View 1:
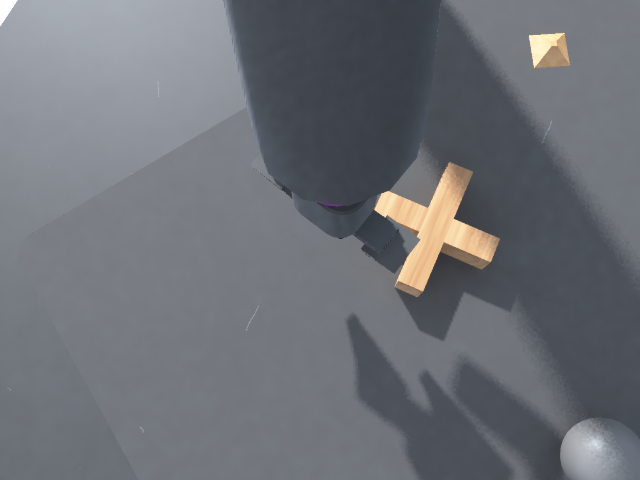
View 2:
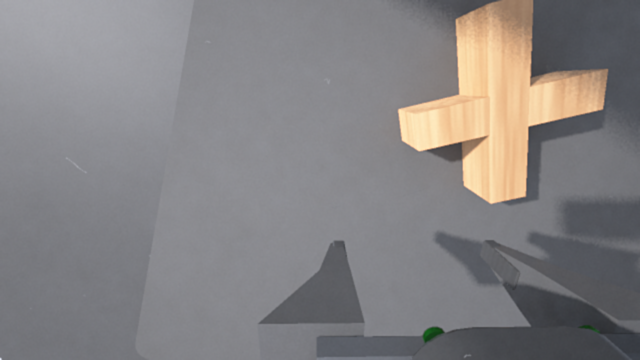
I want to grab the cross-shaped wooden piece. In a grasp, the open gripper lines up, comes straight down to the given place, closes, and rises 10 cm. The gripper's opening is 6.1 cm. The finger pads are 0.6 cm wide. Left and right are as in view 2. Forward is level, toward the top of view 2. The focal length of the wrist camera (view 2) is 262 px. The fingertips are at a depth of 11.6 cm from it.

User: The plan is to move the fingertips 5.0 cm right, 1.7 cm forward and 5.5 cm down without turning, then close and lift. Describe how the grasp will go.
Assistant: It's held firmly, and lifts cleanly.
